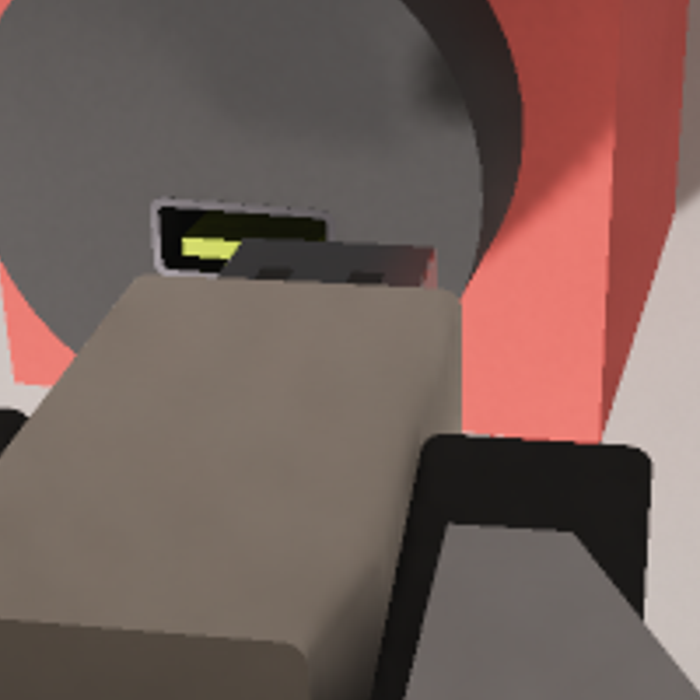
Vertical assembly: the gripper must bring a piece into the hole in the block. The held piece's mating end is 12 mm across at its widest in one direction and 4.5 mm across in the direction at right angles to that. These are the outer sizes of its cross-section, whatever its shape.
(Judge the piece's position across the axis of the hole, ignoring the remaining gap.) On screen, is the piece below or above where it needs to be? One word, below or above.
above
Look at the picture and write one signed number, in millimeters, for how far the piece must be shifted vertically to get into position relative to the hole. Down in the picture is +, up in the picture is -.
+3 mm
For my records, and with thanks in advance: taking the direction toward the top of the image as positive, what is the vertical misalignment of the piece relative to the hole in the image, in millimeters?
+3 mm
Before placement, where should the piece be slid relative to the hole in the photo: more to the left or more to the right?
It should be slid more to the left.
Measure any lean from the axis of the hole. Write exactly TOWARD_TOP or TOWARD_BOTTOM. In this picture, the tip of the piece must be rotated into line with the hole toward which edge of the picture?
TOWARD_TOP
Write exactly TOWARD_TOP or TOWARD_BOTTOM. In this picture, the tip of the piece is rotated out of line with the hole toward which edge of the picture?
TOWARD_BOTTOM
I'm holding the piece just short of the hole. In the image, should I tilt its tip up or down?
Up
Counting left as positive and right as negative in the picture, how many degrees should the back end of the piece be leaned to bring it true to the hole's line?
6°
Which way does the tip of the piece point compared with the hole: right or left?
Left
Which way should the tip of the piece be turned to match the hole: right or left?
Right
